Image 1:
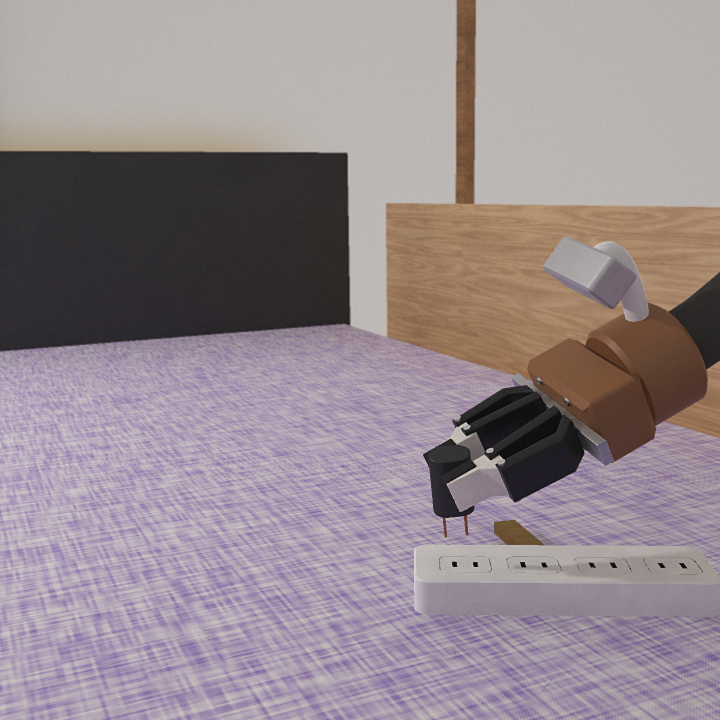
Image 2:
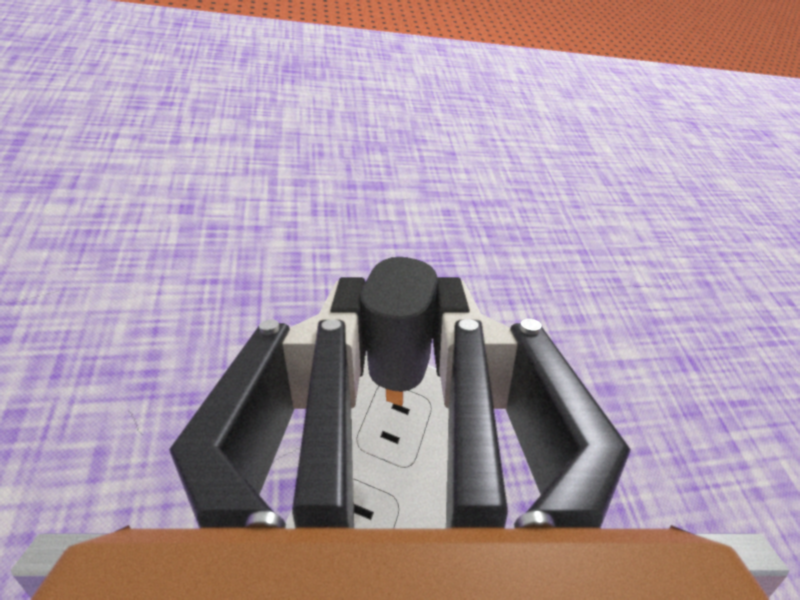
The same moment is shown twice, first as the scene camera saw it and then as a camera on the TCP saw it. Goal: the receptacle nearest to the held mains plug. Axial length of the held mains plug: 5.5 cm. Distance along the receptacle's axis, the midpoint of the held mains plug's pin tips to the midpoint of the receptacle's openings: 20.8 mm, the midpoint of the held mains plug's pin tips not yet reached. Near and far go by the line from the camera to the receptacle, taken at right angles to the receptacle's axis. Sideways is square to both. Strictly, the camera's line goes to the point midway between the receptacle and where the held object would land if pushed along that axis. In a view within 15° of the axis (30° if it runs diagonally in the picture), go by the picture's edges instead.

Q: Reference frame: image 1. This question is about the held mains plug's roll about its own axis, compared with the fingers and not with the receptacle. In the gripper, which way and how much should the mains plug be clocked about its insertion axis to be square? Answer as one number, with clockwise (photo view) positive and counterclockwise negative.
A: -17°
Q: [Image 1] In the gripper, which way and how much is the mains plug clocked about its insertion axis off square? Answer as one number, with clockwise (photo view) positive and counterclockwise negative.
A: 17°
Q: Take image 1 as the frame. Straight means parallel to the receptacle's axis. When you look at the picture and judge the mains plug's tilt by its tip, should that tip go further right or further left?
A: The tip should go further left.
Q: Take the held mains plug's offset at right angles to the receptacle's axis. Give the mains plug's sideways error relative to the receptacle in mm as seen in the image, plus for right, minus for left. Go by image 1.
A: -5.4 mm
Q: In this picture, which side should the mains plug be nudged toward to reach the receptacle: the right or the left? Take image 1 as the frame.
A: It should be nudged toward the right.
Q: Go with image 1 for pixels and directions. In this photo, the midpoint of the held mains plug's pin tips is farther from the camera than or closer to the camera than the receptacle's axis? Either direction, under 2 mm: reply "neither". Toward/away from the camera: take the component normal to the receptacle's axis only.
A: closer
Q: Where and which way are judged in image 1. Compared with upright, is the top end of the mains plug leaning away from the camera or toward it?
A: toward
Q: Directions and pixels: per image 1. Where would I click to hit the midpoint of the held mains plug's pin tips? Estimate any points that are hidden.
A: [456, 534]
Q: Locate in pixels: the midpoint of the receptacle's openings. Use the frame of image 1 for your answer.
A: [465, 564]
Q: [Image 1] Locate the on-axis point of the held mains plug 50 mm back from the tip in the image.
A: [449, 460]
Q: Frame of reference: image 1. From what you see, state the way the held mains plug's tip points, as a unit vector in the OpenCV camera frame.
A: [0.11, 0.92, 0.37]
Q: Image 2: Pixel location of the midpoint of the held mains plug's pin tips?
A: [399, 387]
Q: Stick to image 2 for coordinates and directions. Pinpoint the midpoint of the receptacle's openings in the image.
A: [395, 422]
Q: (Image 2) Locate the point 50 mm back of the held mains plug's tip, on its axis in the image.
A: [399, 296]
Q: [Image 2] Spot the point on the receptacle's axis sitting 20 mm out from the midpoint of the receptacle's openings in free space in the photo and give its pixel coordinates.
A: [403, 405]
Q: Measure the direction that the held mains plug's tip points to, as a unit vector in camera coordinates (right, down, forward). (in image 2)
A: [0.00, 0.68, 0.73]
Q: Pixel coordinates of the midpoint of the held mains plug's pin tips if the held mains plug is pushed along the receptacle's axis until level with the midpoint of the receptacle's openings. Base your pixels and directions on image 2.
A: [391, 407]
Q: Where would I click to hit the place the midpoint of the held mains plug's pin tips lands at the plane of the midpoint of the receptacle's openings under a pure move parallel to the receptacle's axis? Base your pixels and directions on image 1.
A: [456, 566]
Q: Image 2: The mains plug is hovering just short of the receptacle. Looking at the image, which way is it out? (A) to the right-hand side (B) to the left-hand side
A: B
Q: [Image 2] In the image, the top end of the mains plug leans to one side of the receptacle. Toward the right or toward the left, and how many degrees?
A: Toward the left, 12°
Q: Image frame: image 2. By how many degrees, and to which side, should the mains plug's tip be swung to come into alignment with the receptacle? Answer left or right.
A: 12 degrees, left
